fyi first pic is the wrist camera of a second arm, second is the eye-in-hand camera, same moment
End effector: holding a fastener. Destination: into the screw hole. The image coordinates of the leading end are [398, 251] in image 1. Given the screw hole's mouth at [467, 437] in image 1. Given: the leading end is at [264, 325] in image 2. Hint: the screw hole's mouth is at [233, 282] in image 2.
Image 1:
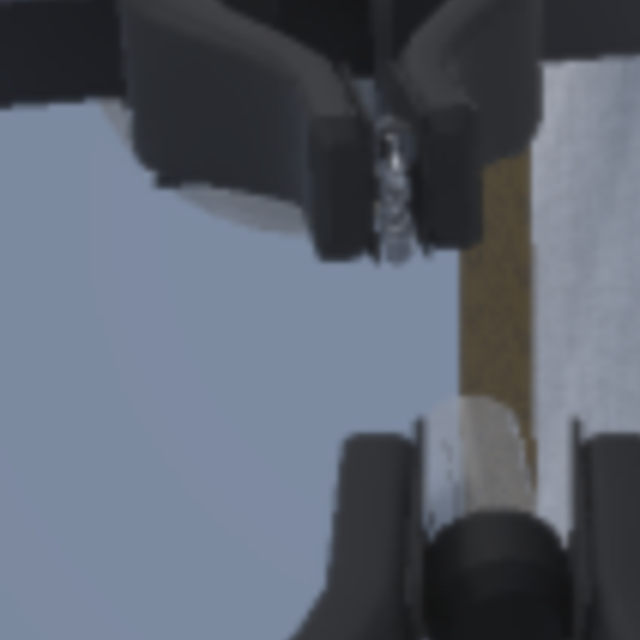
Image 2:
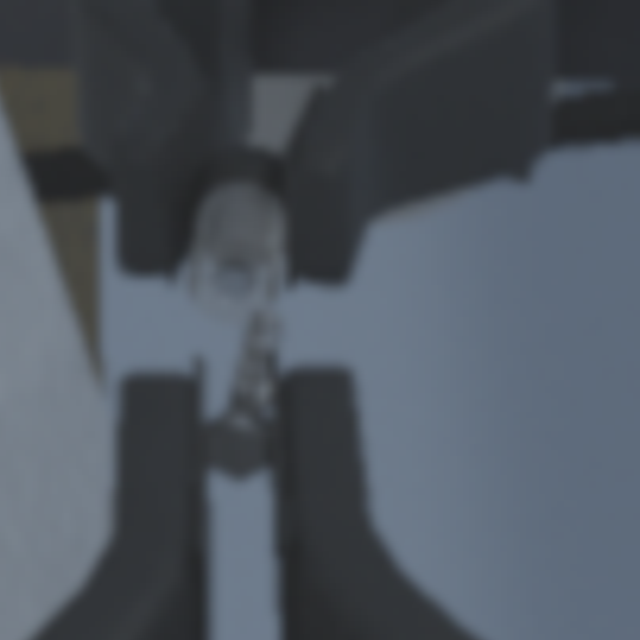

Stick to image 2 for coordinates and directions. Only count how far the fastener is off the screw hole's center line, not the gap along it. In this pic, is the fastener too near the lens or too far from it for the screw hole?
Too near
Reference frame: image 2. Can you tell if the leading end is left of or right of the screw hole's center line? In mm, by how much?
Right, 3.1 mm
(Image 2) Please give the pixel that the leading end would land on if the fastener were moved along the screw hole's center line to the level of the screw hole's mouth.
[274, 227]
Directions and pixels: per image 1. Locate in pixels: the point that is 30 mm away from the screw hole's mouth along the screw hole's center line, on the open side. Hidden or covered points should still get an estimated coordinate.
[432, 251]
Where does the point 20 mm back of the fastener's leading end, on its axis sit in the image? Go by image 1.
[390, 146]
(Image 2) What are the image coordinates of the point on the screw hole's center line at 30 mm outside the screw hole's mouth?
[212, 433]
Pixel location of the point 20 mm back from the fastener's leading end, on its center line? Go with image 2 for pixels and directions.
[239, 439]
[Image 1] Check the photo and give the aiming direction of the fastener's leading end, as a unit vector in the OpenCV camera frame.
[0.08, 0.50, -0.86]
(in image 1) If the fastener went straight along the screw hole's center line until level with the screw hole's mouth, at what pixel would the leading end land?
[420, 387]
